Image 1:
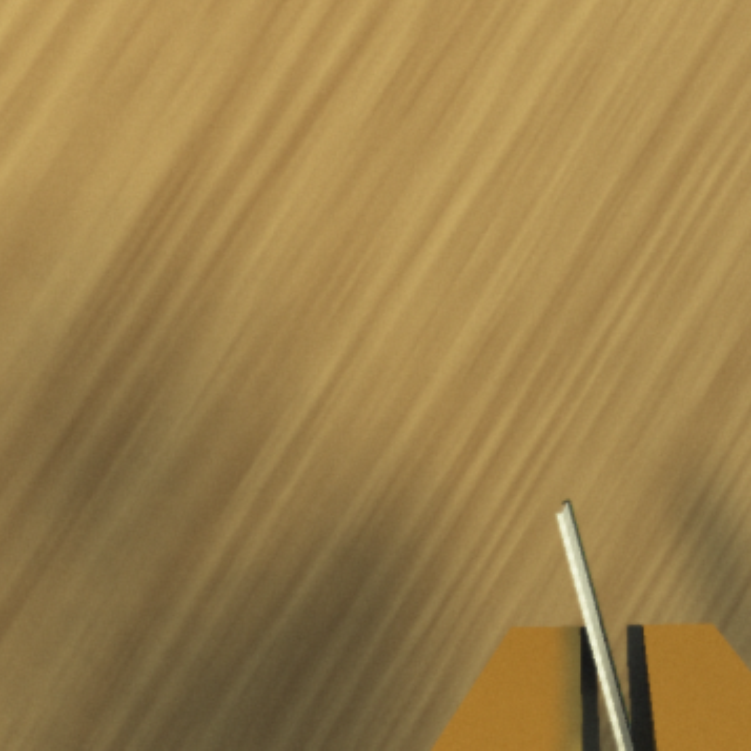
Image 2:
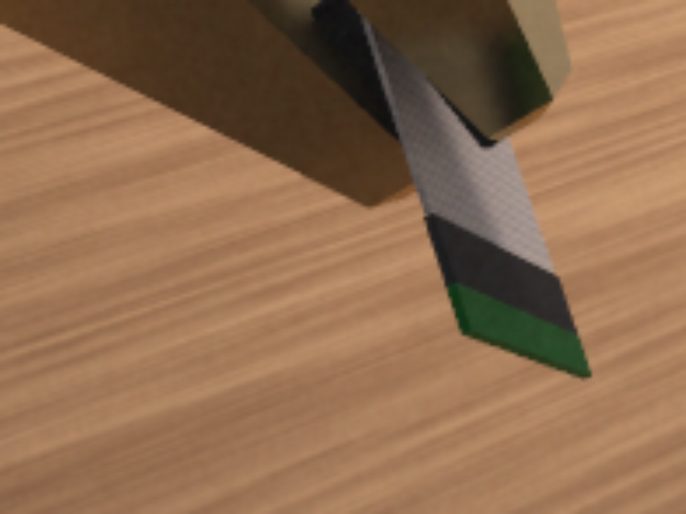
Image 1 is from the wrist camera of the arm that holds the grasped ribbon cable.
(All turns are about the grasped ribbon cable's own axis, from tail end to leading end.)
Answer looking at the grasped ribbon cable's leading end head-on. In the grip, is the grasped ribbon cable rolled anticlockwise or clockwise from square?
Clockwise
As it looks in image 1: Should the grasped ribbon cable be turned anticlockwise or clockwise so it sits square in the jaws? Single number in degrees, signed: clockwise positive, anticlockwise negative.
15
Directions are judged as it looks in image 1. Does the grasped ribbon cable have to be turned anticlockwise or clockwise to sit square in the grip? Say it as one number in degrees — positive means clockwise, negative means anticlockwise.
15
